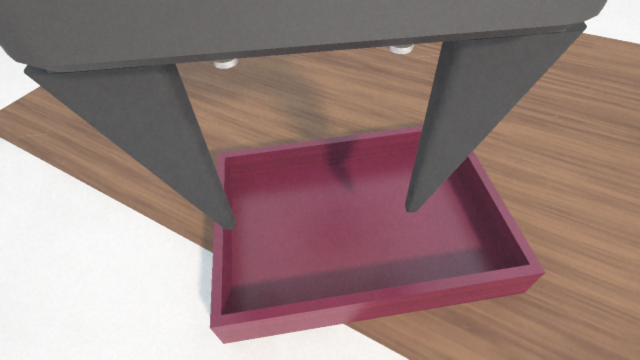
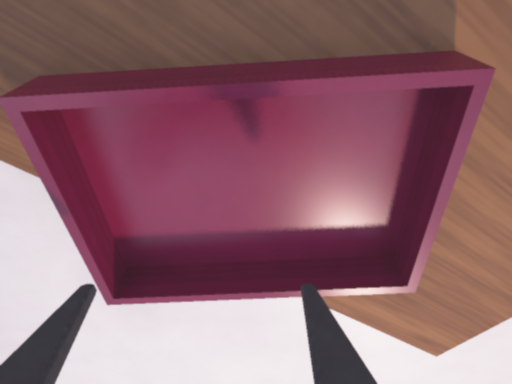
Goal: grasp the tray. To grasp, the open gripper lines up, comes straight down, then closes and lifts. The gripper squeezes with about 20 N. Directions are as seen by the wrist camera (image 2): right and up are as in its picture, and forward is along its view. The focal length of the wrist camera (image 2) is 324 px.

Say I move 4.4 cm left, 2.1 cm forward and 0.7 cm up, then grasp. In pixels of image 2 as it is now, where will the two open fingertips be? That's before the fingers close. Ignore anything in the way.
[9, 252] and [180, 252]

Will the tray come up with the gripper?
Yes.
